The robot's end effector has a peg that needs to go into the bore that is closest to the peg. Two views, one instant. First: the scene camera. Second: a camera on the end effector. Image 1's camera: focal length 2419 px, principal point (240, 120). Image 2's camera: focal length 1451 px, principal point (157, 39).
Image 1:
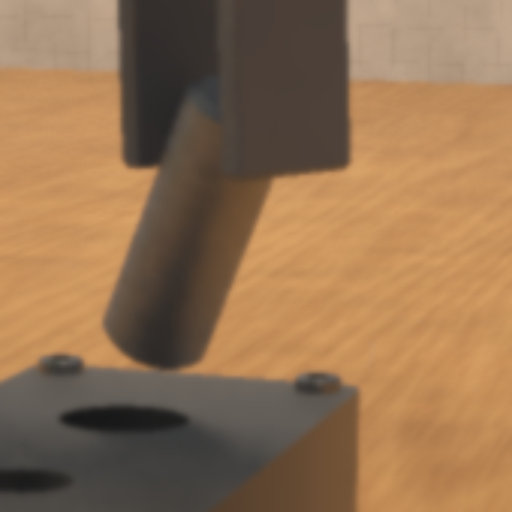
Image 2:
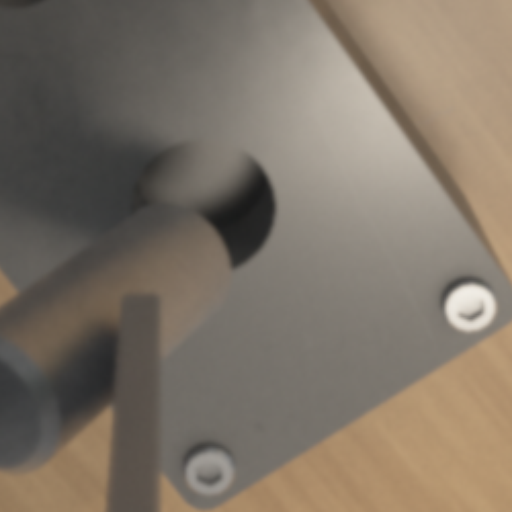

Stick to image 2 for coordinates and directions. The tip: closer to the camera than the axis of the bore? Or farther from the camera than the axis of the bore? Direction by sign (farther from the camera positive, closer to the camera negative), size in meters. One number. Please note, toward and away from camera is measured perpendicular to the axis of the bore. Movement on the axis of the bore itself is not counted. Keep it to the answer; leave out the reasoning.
0.002

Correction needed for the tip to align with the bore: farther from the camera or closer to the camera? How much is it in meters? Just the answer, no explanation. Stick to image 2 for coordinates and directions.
0.002 m closer

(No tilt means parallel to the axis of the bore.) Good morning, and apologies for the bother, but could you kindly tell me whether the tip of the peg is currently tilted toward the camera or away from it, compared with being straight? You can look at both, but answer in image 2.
Toward

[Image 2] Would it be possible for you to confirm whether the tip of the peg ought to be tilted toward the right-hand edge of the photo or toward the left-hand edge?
It ought to be tilted toward the left-hand edge.

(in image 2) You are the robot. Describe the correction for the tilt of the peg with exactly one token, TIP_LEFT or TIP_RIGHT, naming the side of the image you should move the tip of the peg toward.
TIP_LEFT
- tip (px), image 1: (151, 343)
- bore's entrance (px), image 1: (123, 418)
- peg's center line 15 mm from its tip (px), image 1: (187, 249)
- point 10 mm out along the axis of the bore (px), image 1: (125, 344)
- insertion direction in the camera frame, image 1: [-0.02, 1.00, 0.08]
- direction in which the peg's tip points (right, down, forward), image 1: [-0.32, 0.85, 0.42]
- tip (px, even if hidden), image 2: (179, 258)
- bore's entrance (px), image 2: (203, 208)
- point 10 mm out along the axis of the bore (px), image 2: (204, 239)
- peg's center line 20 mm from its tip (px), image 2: (88, 330)
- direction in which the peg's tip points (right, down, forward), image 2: [0.48, -0.24, 0.84]
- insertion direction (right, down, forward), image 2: [0.02, -0.24, 0.97]
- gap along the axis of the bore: 0.010 m
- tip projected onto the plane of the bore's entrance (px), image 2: (180, 225)
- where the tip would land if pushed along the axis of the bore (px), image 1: (150, 420)

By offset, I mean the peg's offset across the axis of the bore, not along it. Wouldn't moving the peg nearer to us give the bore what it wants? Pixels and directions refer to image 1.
No
